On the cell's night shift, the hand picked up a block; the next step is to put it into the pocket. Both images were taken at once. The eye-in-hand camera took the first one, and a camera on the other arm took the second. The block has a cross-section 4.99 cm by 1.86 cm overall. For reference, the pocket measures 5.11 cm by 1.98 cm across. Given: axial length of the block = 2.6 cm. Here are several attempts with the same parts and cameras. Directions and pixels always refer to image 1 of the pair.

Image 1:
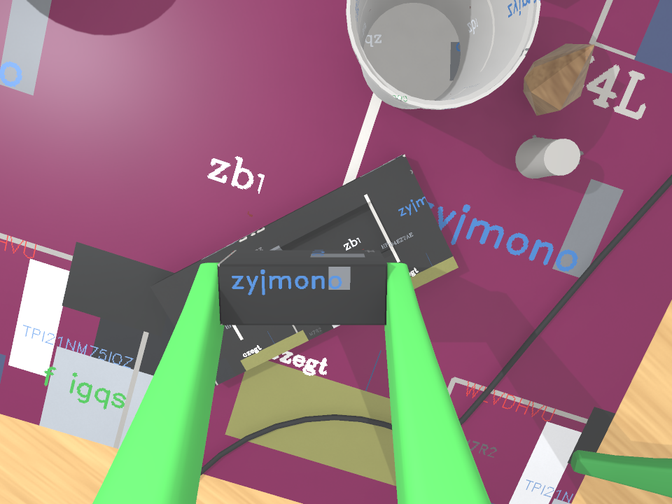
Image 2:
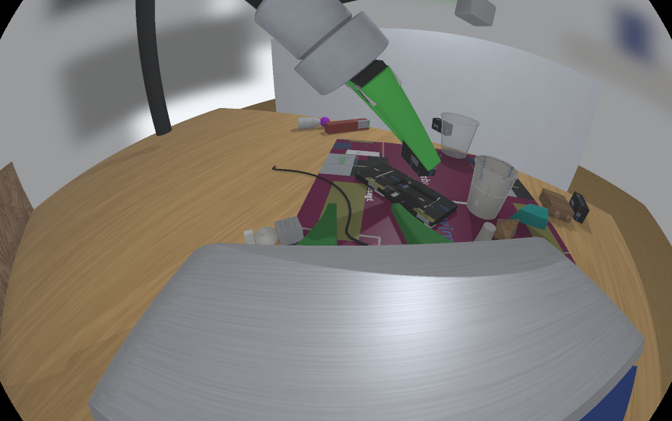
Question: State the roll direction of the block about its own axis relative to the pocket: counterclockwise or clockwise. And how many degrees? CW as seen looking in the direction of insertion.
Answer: 27.3° clockwise

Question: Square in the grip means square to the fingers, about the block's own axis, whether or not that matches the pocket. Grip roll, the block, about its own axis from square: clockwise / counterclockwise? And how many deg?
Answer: 0.0°
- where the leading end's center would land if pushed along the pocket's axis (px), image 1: (312, 259)
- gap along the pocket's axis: 30.2 mm

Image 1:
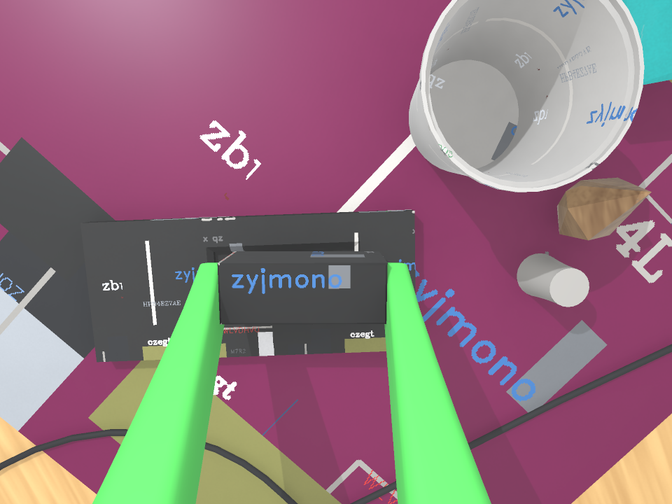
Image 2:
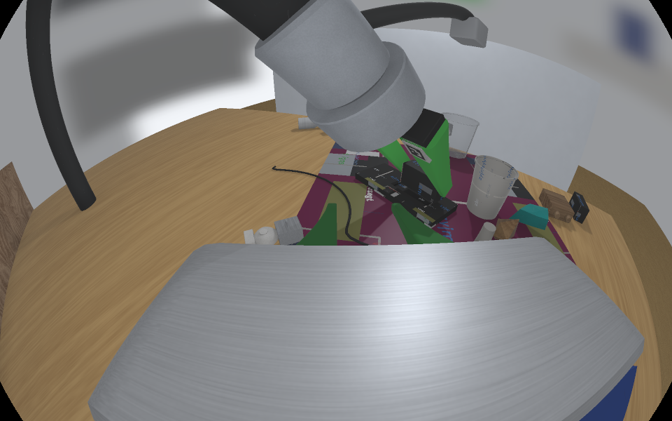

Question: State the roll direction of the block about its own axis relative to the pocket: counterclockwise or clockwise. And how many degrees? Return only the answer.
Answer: 2.1° clockwise

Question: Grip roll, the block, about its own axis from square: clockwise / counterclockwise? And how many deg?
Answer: 0.0°
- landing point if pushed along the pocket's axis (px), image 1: (307, 274)
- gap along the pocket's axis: 5.1 mm
